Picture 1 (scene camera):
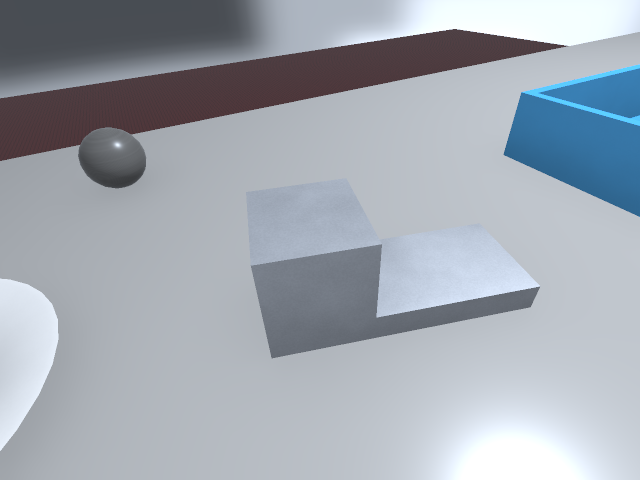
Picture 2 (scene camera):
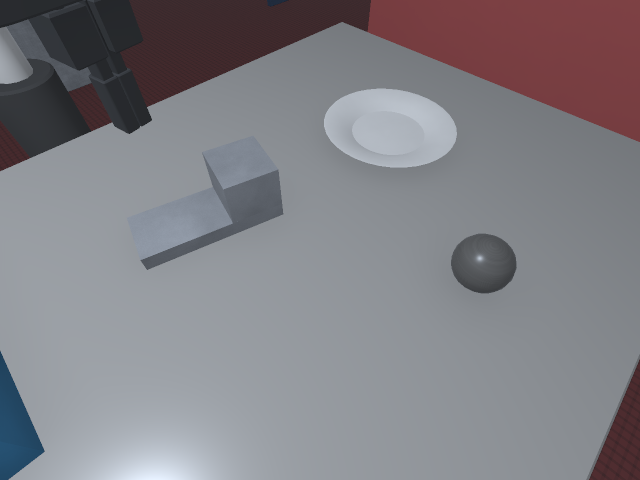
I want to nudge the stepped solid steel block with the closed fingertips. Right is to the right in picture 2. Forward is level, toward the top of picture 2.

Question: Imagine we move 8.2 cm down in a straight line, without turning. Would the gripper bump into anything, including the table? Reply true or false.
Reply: false
